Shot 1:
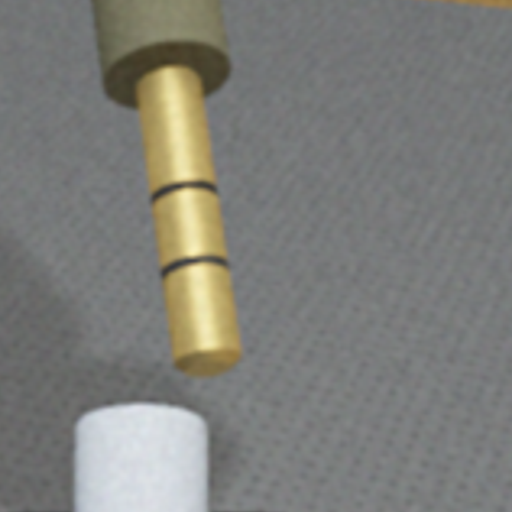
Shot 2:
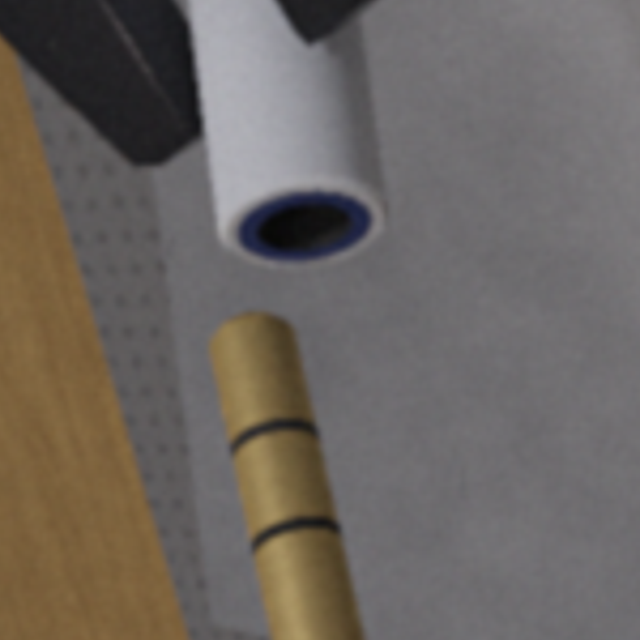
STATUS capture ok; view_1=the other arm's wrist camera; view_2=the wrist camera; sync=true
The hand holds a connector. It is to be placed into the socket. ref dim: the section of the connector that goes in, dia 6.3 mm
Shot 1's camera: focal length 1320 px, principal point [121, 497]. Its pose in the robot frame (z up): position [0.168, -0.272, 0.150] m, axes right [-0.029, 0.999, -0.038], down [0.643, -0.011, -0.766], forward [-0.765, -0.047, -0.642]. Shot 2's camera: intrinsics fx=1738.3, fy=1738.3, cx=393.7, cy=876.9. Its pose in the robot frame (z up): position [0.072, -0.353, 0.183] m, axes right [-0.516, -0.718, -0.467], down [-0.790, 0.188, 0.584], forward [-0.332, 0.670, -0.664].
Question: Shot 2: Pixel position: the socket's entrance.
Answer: [304, 227]
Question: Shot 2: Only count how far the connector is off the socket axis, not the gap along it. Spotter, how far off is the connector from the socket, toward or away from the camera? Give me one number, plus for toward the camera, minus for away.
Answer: -4.1 mm
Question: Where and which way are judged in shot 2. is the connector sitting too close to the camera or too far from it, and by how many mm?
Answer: too far from the camera, 4.1 mm
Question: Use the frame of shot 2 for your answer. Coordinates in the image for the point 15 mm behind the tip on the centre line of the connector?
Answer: [291, 517]
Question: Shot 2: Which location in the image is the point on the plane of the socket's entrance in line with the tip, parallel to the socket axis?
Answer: [241, 264]
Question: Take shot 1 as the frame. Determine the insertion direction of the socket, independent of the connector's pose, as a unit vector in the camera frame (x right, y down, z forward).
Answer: [0.00, 0.97, -0.23]
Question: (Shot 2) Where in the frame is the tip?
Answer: [249, 328]
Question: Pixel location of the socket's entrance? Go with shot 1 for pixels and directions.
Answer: [141, 423]
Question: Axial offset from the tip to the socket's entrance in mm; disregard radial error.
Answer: 5.0 mm
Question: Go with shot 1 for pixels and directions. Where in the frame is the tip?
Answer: [209, 369]
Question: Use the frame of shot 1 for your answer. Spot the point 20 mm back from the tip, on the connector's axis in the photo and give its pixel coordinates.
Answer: [180, 171]
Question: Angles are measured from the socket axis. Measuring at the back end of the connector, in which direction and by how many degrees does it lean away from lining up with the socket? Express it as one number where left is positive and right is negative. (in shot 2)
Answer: -5°
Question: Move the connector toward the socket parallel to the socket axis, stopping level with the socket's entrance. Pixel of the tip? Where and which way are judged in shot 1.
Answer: [210, 421]
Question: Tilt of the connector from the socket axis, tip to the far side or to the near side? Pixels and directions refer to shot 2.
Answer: far side
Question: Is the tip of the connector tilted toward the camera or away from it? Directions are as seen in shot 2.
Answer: away
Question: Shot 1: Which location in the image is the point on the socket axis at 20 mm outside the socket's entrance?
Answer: [140, 221]
